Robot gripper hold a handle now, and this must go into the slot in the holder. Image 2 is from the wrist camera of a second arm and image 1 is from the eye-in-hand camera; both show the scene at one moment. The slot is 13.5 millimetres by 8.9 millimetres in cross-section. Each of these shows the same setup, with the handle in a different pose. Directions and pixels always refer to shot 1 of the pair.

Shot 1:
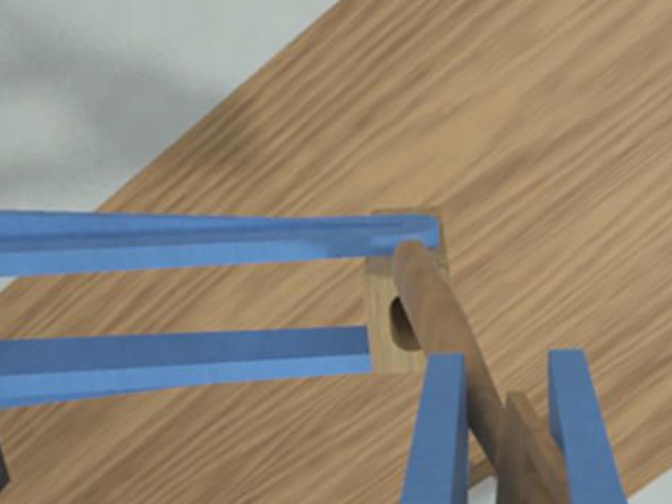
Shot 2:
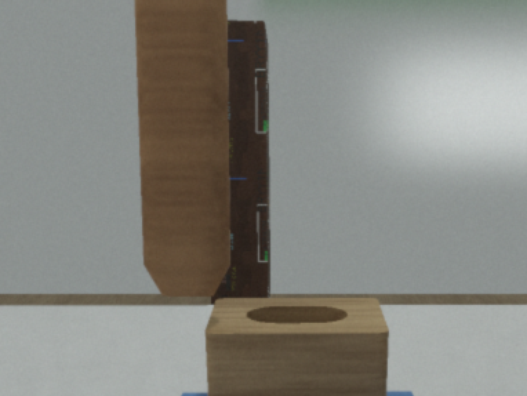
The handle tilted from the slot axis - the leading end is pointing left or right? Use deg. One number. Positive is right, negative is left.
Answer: -8

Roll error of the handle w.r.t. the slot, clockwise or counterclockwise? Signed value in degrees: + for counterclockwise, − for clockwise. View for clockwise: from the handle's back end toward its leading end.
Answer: -8

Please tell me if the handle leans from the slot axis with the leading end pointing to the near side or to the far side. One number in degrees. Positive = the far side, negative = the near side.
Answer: 0

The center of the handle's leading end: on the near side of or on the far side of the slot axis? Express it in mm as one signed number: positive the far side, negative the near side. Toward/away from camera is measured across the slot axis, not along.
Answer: -14.3
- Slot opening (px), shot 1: (410, 322)
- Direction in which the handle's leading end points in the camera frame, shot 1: [-0.24, -0.42, 0.88]
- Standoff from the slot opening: 2.5 mm

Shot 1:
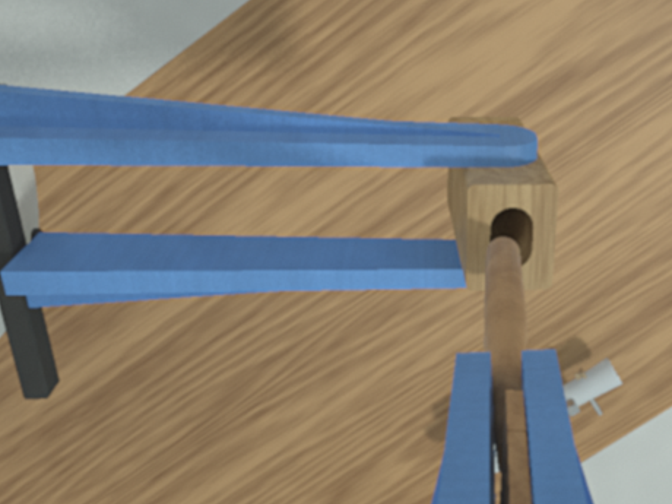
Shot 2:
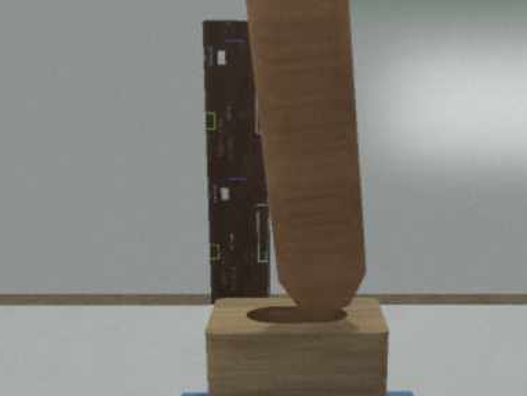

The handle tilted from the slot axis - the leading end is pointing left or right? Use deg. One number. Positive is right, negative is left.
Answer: +5

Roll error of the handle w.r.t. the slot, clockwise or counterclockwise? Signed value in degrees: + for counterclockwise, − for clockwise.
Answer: -1

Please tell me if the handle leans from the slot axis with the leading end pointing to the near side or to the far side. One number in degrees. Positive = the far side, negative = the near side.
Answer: +7

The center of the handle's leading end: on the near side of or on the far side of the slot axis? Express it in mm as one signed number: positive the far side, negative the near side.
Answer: +2.7
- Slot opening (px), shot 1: (511, 239)
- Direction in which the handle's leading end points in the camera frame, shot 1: [-0.01, -0.42, 0.91]
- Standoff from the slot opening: 1.8 mm

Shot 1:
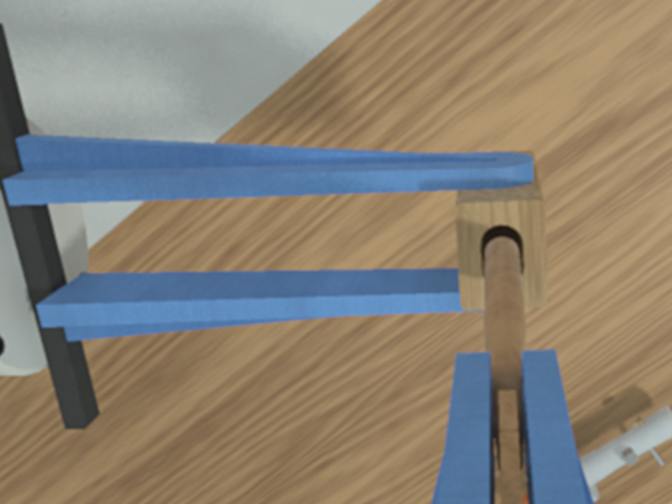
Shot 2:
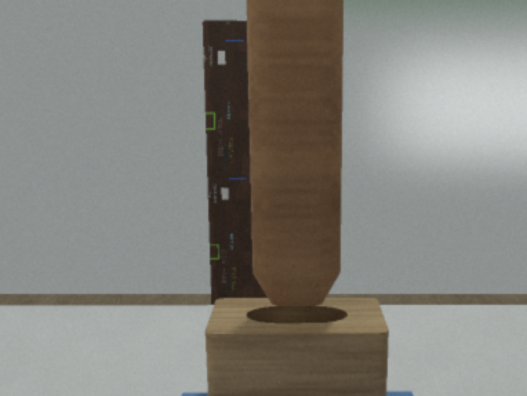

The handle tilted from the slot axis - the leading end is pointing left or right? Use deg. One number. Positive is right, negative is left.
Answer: 0

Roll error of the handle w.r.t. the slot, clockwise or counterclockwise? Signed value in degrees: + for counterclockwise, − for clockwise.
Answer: 0

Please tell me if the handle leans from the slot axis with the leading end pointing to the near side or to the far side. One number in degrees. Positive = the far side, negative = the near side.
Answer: 0

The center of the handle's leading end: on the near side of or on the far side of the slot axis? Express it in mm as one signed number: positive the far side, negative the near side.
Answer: 0.0
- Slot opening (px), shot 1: (502, 256)
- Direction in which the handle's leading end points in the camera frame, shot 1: [-0.01, -0.42, 0.91]
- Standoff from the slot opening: 1.6 mm

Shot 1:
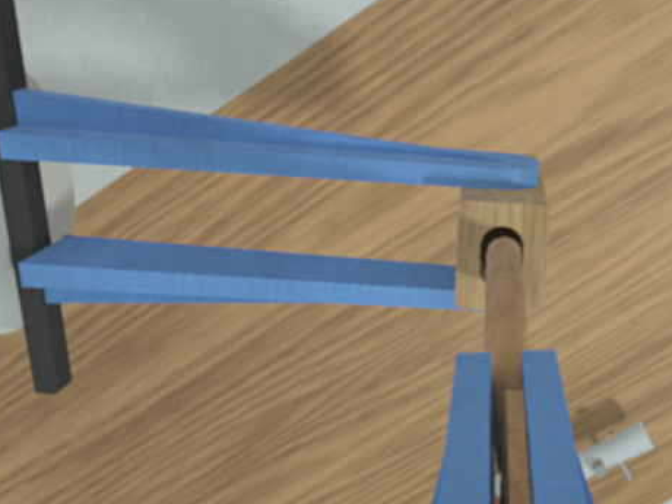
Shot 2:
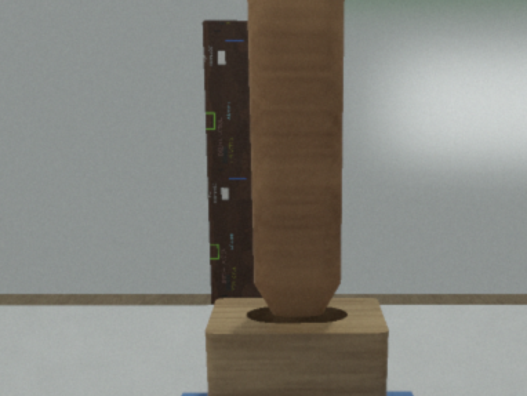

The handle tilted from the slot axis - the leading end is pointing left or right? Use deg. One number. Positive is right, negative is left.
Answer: 0

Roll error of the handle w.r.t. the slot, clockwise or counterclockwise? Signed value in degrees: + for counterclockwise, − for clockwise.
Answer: 0

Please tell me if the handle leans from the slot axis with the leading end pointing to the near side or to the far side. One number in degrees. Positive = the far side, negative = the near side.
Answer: 0

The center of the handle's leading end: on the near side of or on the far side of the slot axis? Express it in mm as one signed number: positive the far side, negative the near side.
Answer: +0.1
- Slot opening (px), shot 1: (501, 258)
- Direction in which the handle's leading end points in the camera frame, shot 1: [-0.01, -0.42, 0.91]
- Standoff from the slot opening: 0.2 mm
